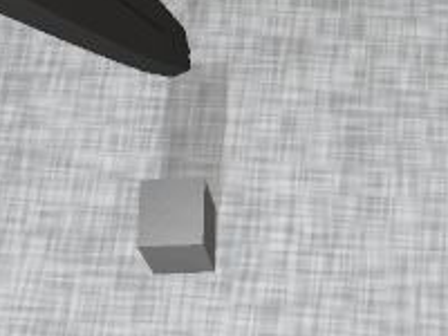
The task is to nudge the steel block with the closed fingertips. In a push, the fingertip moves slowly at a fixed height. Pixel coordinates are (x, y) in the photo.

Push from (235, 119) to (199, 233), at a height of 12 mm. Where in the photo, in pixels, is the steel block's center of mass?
(178, 227)

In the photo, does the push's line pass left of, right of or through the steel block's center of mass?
Right of it

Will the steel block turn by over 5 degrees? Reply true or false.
true
